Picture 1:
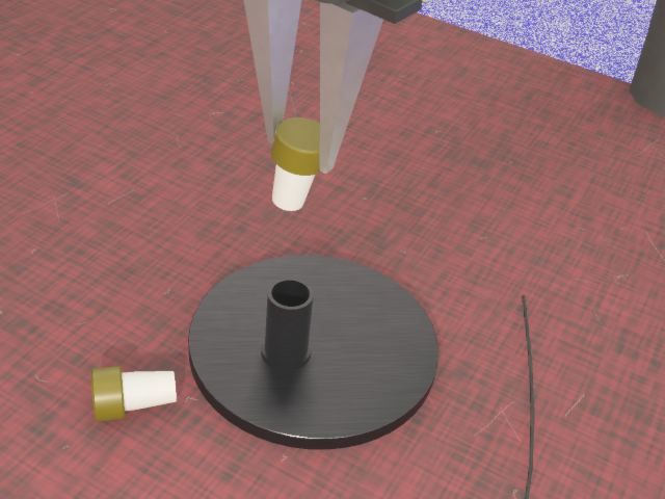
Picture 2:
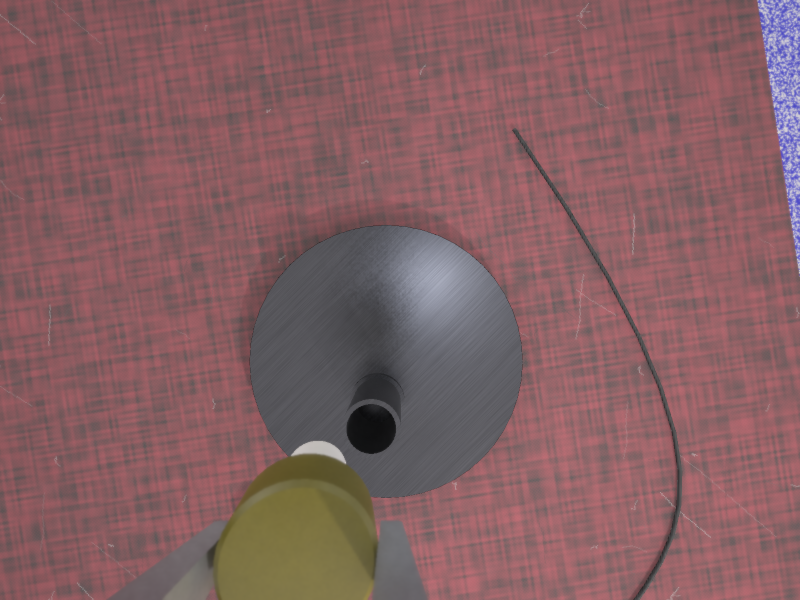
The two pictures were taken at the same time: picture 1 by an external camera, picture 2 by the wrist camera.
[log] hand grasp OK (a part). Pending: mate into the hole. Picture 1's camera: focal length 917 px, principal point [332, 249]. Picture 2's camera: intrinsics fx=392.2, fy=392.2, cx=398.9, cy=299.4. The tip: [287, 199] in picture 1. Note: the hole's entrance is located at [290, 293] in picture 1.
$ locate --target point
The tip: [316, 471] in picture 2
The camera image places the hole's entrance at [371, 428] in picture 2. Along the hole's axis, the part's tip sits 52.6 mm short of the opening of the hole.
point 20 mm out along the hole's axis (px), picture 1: [292, 264]
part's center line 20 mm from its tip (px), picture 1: [295, 168]
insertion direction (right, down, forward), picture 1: [-0.09, 0.75, 0.65]
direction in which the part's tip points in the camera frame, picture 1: [-0.23, 0.71, 0.67]
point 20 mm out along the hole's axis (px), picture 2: [367, 447]
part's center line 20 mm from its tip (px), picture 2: [309, 505]
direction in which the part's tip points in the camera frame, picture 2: [-0.13, 0.05, 0.99]
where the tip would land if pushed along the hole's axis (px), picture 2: [344, 413]
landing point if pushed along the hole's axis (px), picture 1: [282, 277]
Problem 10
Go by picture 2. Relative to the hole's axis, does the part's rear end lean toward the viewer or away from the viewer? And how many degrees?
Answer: 6 degrees toward
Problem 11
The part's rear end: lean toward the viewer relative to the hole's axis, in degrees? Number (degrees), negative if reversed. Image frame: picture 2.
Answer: 6
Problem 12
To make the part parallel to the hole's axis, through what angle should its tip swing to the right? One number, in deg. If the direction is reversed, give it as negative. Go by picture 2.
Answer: 6
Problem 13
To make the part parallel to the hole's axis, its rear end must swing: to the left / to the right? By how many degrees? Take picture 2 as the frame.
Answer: 6 degrees left
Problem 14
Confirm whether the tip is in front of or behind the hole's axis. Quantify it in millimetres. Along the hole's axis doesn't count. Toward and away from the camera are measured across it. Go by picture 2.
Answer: 2 mm in front
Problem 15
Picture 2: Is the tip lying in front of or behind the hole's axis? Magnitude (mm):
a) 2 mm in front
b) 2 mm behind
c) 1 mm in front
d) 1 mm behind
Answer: a
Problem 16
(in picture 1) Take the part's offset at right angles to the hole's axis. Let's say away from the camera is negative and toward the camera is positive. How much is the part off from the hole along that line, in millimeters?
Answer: -12 mm
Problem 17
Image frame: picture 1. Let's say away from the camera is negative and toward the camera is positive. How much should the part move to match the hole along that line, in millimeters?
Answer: +12 mm
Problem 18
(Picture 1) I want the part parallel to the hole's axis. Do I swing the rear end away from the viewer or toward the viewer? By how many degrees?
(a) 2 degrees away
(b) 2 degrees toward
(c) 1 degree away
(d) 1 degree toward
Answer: a
